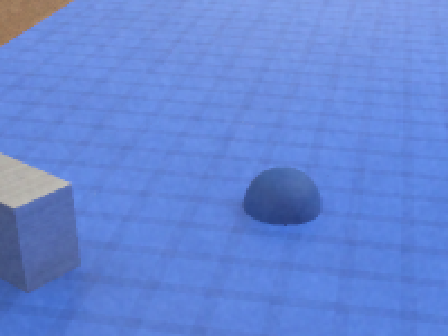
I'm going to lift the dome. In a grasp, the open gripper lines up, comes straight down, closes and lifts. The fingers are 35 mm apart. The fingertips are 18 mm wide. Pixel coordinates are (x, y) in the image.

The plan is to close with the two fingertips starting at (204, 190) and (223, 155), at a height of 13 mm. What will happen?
The fingers miss it, and close on air.
